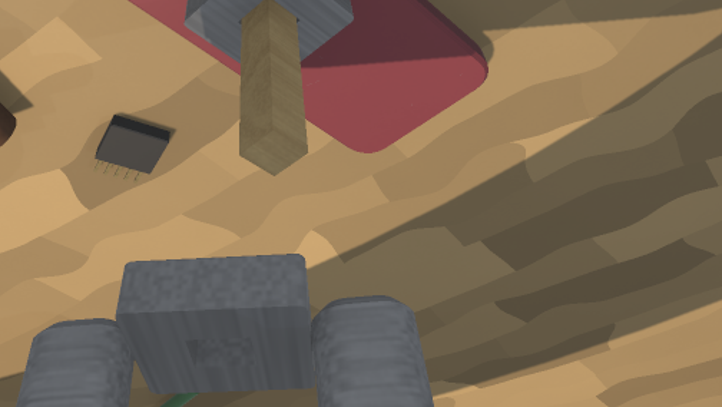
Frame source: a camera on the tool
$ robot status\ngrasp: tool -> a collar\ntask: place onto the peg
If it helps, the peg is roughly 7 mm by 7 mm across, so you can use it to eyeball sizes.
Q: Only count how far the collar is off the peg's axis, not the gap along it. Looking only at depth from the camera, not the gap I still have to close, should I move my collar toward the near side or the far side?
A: Toward the near side.
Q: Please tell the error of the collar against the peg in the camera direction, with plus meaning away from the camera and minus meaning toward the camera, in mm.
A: +10.2 mm
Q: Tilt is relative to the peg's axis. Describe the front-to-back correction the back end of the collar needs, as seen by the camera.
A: Leaning toward the camera
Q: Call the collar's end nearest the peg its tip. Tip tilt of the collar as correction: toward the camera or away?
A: As correction, the tip should be tilted 2° away from the camera.
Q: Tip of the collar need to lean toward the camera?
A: No
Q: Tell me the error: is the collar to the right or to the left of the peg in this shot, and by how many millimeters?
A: To the left, 6.6 millimeters
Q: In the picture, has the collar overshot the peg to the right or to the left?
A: It has overshot to the left.
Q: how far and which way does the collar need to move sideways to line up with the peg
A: 6.6 mm right
